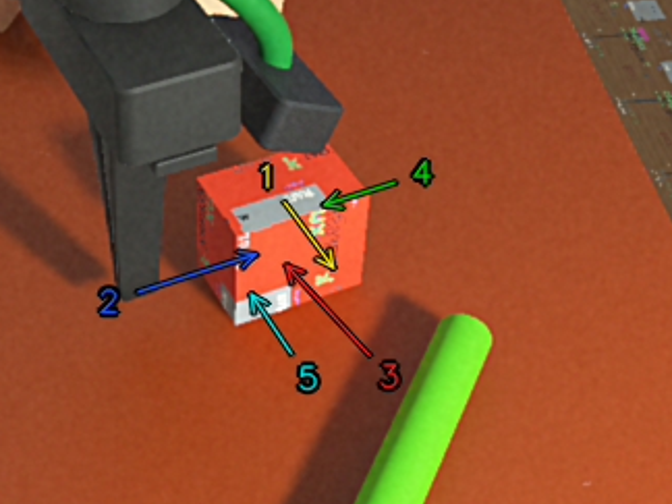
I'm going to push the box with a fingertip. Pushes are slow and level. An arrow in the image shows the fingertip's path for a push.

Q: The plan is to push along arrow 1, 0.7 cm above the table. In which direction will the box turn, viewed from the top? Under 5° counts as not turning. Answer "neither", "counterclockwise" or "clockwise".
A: clockwise
